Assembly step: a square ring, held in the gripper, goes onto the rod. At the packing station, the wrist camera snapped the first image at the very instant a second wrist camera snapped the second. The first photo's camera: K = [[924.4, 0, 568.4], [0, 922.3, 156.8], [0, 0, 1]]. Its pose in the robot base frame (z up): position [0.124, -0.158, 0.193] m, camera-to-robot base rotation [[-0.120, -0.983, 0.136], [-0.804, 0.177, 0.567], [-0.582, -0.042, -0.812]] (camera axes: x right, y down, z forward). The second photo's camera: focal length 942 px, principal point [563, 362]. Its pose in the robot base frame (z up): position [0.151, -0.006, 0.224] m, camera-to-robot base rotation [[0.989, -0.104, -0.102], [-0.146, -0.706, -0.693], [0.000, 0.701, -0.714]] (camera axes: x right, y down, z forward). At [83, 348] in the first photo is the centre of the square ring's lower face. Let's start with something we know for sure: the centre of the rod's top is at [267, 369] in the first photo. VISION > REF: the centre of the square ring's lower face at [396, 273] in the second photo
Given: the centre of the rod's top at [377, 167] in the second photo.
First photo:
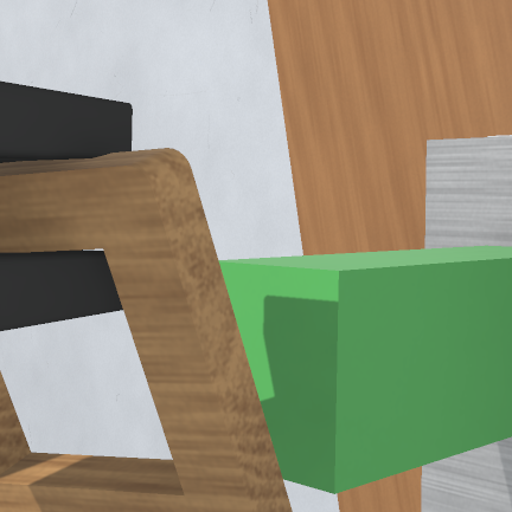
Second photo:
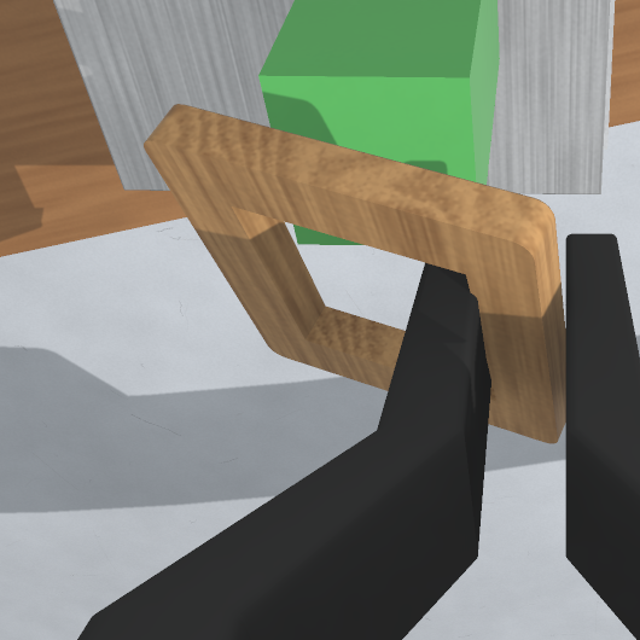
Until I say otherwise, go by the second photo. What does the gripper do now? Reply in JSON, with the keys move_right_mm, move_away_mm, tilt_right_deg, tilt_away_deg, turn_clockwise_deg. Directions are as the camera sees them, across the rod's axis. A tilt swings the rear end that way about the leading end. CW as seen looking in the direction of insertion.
{"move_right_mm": -4.6, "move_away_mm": 1.8, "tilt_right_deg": 15, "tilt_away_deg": -22, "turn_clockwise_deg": 1}

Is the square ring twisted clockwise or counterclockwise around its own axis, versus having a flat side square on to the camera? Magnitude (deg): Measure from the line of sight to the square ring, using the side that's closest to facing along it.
Counterclockwise, 27 degrees
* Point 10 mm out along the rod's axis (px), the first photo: [188, 382]
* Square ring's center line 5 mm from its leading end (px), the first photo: [42, 375]
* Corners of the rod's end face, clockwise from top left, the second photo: [258, 75], [469, 77], [480, 246], [297, 244]
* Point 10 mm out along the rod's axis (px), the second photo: [365, 215]
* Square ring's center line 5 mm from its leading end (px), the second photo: [375, 311]
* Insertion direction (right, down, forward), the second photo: [0.00, -0.70, 0.71]
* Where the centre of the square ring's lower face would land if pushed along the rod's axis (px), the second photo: [417, 164]
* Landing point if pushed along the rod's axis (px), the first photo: [266, 325]
